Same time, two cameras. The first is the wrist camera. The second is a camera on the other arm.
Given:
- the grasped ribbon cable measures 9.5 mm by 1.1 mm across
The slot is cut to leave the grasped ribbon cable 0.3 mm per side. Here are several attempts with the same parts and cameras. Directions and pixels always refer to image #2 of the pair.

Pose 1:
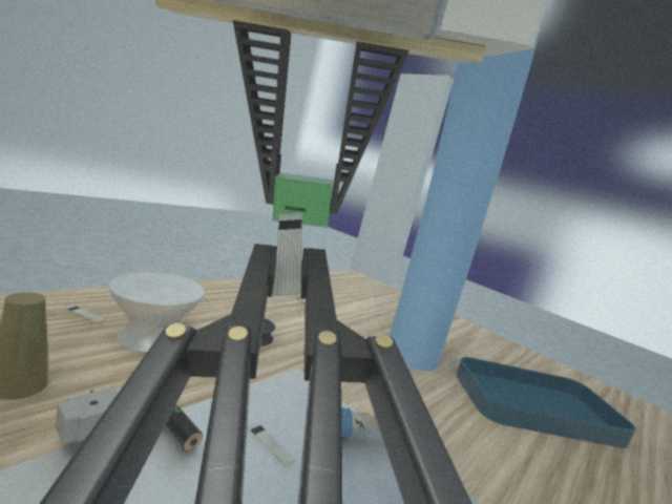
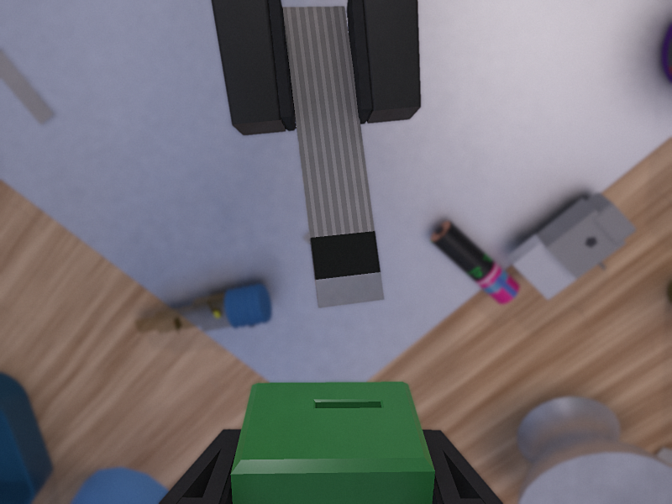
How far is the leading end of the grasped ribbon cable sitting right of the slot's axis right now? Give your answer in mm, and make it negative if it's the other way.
0.2
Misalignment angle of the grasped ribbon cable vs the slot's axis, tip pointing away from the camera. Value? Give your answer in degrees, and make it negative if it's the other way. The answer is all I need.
-22
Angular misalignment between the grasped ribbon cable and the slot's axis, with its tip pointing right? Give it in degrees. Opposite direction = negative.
9
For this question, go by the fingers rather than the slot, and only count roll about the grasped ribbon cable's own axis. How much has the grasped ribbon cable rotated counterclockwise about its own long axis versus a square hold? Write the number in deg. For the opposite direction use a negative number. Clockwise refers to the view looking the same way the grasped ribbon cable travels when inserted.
10
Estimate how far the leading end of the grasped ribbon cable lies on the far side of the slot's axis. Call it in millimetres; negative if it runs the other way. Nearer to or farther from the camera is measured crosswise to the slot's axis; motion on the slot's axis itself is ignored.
-1.4
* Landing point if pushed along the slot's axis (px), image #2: (349, 409)
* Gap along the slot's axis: 17.3 mm

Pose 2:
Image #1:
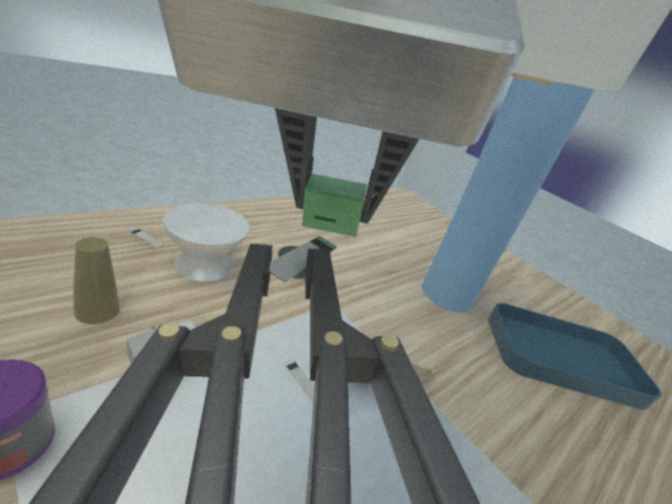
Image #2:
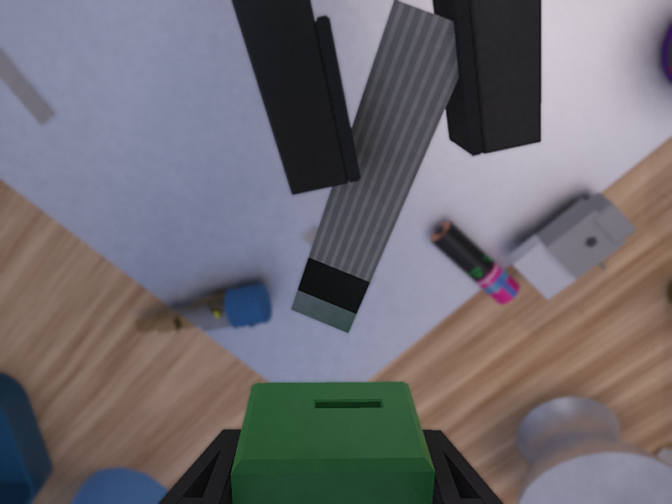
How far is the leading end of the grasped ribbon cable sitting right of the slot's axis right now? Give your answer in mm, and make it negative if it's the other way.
-4.4
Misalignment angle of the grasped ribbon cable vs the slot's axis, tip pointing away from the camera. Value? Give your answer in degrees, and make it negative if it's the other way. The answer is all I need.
16
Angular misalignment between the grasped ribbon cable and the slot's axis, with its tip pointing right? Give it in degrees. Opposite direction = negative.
-16
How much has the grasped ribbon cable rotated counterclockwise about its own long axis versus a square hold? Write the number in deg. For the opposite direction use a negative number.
-20
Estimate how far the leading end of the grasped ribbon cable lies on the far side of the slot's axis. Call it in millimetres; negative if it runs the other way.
2.9
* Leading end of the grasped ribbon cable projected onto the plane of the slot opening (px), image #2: (320, 392)
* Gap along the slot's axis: 12.8 mm

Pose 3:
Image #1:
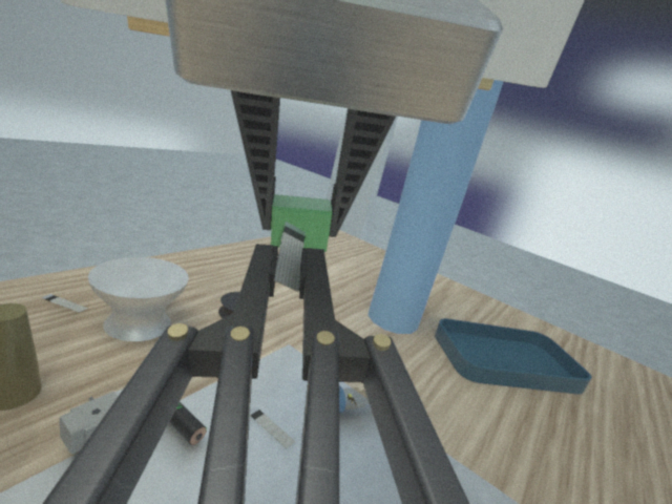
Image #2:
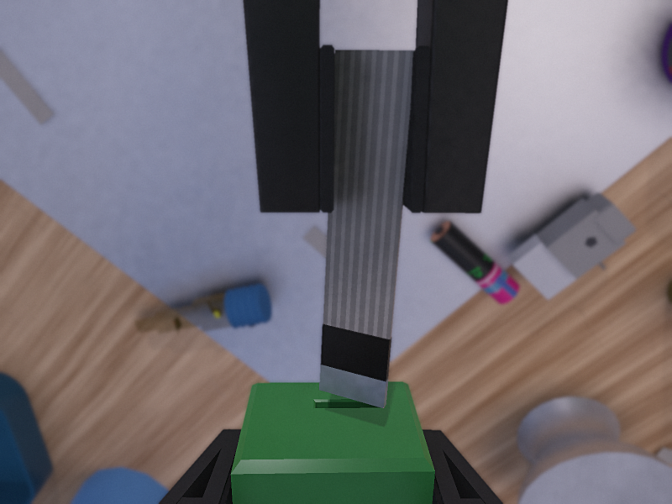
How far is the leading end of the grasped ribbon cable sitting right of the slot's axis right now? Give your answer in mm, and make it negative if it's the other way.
0.5
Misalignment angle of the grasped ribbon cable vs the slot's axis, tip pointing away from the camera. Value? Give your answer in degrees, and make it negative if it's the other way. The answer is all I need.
-1
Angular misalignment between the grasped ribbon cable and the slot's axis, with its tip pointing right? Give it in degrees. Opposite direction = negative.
-2
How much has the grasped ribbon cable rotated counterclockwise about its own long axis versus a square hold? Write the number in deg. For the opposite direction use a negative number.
-25
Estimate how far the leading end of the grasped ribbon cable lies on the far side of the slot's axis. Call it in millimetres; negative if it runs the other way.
-7.3
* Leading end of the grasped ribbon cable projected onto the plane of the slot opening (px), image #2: (351, 433)
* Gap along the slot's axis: 6.0 mm
